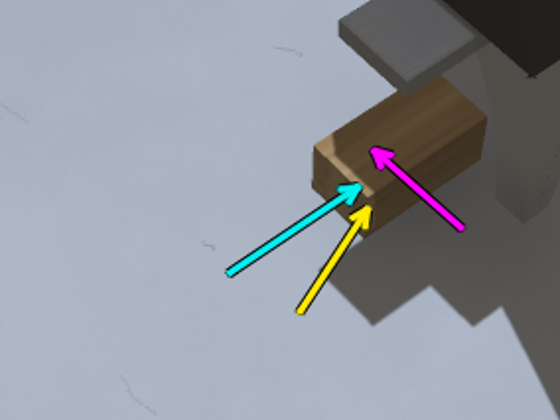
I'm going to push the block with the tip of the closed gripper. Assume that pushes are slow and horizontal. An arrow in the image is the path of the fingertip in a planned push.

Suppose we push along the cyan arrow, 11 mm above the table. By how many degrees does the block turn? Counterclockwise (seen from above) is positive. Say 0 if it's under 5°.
0
